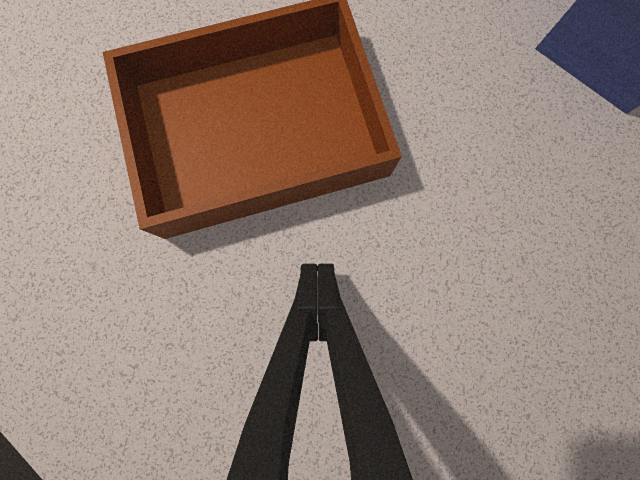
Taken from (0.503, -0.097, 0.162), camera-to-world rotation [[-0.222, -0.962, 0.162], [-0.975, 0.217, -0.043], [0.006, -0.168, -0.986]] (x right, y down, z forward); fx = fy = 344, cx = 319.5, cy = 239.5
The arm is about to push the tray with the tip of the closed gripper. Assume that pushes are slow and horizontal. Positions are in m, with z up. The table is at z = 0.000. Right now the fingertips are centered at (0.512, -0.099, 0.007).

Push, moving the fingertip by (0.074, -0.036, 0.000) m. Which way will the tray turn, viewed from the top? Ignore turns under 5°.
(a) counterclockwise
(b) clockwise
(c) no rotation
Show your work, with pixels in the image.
The push goes from (317, 278) to (355, 114).
In the image, it goes mostly up.
The center of mass is at (255, 121).
The push's line passes right of the center of mass.
Pushing up, right of the center of mass, turns it counterclockwise.
Answer: a

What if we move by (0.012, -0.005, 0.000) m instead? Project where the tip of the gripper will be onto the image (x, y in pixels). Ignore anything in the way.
(322, 249)

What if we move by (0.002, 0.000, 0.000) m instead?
(316, 273)

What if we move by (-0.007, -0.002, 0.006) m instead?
(326, 292)

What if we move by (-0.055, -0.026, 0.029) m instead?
(427, 414)

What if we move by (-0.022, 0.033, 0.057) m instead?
(216, 372)
